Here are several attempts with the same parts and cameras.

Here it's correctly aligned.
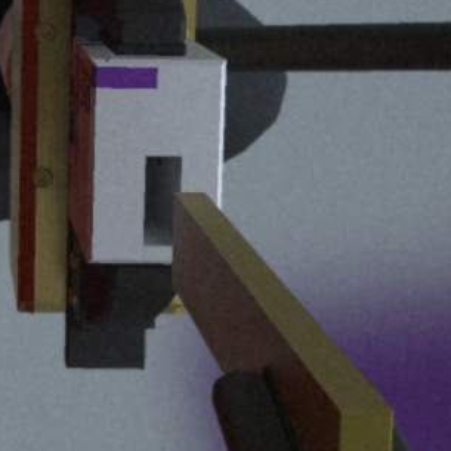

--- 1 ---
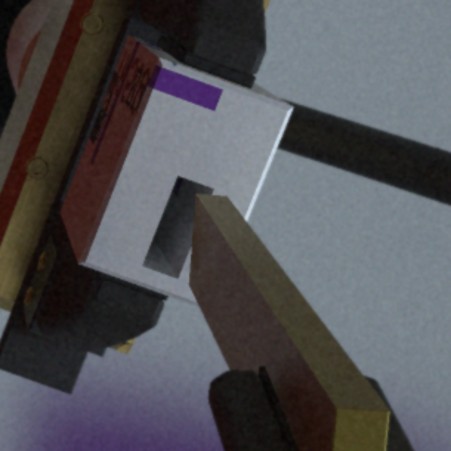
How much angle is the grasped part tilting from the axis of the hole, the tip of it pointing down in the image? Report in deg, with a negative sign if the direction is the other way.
0
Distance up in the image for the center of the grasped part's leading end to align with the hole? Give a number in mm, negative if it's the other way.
0
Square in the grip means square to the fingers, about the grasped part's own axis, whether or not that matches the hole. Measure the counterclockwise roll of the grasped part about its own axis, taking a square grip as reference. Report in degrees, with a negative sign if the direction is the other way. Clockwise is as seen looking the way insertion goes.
-3
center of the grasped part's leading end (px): (207, 240)
